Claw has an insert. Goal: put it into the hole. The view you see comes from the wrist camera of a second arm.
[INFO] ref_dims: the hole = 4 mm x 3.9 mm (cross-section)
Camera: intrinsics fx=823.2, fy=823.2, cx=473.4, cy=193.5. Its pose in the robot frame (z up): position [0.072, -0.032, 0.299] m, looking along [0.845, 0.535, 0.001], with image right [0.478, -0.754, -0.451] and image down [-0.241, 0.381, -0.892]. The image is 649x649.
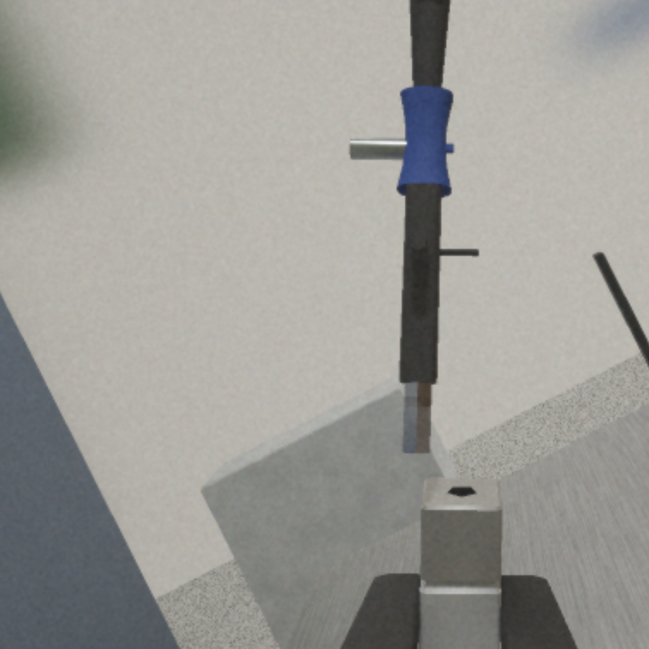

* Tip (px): (416, 452)
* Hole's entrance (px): (461, 491)
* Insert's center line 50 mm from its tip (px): (427, 82)
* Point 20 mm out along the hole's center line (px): (464, 343)
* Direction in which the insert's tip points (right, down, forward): [-0.01, 0.97, -0.26]
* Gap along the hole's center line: 0.0075 m
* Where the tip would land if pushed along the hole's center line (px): (415, 511)
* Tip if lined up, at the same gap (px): (462, 436)
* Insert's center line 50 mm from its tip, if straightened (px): (421, 54)
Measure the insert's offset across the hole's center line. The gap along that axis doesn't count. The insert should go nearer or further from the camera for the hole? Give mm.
Further, 6.8 mm.
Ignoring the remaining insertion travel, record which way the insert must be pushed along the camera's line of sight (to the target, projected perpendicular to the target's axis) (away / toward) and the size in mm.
Away, 6.8 mm
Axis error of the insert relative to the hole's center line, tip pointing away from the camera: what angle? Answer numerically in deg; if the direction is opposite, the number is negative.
-16
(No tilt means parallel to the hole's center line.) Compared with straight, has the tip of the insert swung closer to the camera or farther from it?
closer
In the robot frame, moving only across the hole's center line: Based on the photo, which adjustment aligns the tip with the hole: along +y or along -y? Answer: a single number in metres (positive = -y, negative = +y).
0.0006
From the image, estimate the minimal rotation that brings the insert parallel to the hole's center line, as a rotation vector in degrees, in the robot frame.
[8, -12, -7]
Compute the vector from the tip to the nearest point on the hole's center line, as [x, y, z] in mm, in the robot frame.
[8.7, -0.6, -2.5]
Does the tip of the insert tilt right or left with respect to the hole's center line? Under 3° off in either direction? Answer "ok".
ok
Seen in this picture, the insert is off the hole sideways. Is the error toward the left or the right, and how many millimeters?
Toward the left, 6.0 mm
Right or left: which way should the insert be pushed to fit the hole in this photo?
It should be pushed to the right.
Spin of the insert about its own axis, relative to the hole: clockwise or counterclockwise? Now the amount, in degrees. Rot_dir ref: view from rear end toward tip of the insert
Hard to tell from this view: probably between 12° clockwise and 18° counterclockwise. A closer look or another angle would help.
